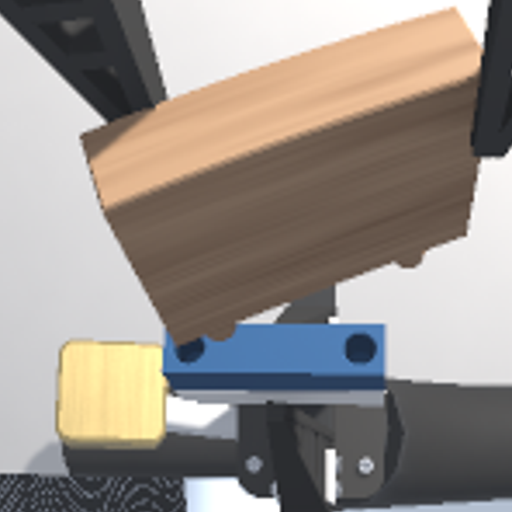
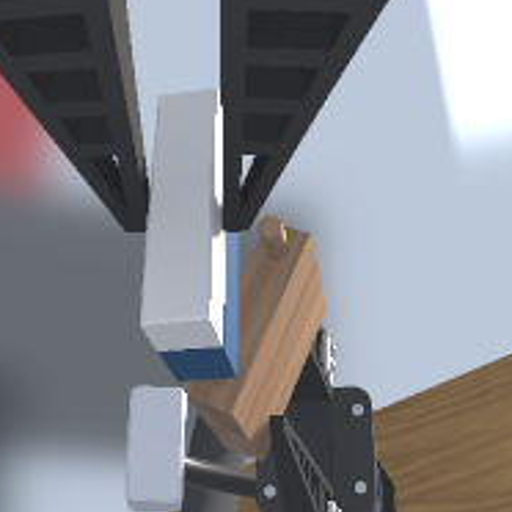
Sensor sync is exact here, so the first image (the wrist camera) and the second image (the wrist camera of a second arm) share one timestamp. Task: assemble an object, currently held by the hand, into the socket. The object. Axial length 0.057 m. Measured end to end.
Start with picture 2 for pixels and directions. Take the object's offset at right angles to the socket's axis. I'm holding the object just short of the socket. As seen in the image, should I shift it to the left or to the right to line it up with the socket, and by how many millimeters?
To the left, 4.4 mm
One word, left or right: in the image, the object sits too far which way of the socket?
right
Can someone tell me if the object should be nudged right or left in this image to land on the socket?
It should be nudged left.
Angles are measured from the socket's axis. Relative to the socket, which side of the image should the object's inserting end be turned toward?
Right
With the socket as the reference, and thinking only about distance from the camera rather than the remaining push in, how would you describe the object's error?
Further from the camera than the target
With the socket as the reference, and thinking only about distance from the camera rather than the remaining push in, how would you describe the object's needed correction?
Closer to the camera
